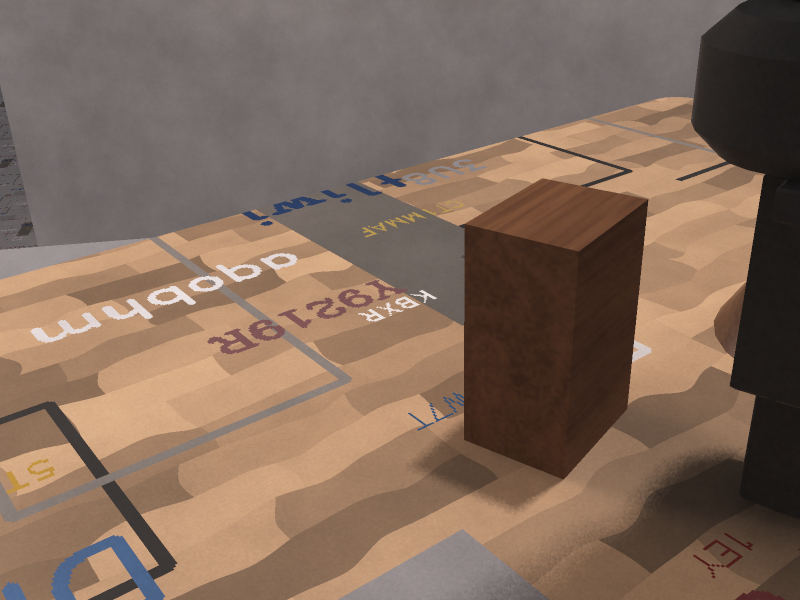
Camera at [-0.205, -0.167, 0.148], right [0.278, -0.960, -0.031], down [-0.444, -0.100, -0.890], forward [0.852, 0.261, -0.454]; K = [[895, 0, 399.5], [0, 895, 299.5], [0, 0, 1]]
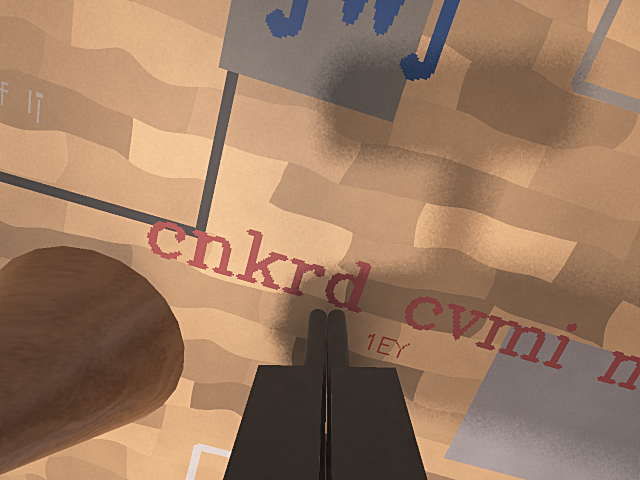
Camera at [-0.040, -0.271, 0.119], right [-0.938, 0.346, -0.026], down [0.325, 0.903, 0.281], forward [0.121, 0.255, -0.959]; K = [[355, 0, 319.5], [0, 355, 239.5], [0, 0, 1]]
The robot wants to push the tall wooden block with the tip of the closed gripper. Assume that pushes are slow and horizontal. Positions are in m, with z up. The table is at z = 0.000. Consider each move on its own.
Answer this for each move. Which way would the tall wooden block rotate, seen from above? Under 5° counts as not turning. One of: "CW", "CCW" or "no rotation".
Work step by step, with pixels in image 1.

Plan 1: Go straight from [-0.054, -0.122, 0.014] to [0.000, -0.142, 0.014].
Center of mass: [552, 324]
Path: [409, 511] to [536, 393]
The line of the push goes through the center of mass.
That leaves almost no lever to turn it.
Answer: no rotation

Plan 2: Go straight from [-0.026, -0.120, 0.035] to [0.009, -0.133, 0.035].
Center of mass: [552, 324]
Path: [432, 366] to [511, 306]
Looking along the push, its line passes 0.011 m left of the center of mass.
Pushing on the left turns it clockwise.
Answer: CW
